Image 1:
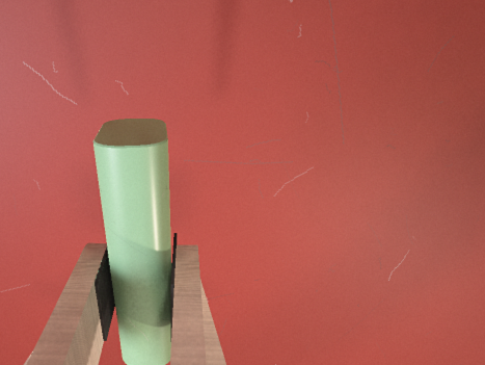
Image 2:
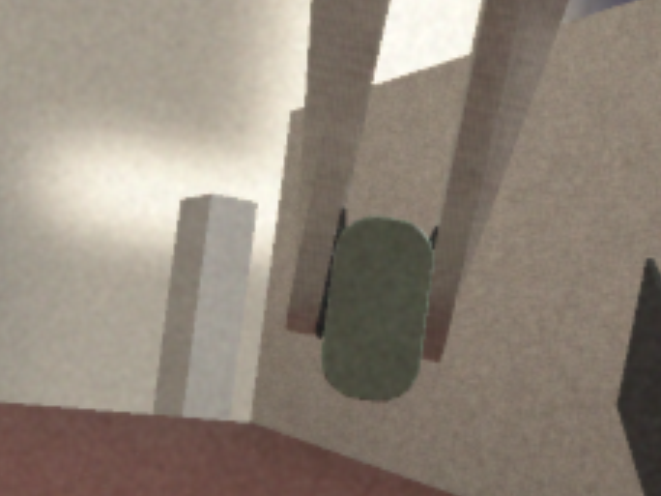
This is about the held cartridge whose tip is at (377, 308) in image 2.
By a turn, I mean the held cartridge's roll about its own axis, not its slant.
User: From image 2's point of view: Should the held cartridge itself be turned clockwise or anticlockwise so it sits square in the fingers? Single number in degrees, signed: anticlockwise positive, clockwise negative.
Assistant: -4
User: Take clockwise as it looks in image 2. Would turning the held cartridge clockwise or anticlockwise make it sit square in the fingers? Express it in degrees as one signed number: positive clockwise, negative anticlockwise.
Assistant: 4
